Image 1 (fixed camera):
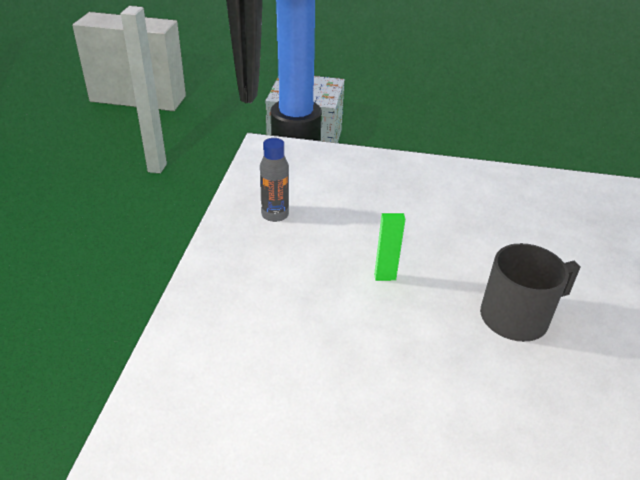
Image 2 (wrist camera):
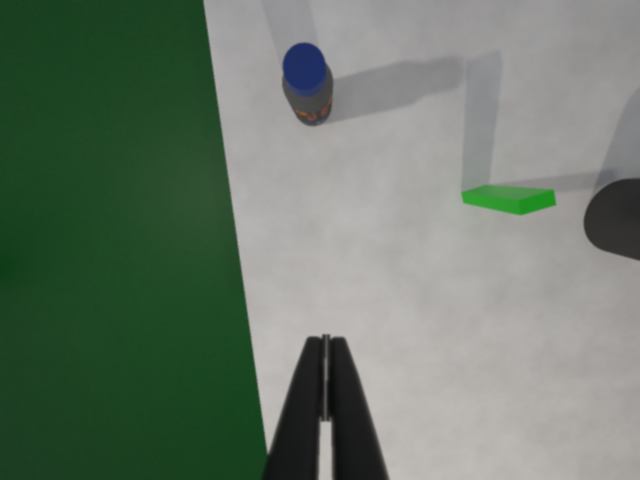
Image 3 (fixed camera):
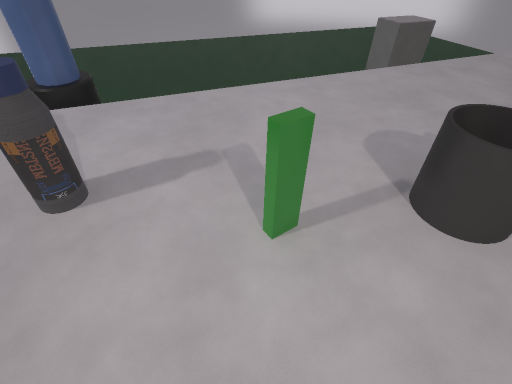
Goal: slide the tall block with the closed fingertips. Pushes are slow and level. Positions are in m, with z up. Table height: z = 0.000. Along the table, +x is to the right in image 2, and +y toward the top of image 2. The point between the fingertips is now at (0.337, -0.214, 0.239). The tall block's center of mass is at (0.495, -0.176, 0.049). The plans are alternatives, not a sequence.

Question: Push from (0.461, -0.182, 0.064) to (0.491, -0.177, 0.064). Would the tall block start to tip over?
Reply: Yes

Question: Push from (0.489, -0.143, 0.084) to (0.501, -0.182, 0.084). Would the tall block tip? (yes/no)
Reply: yes

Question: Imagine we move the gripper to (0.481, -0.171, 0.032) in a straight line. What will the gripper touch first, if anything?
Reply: The tall block
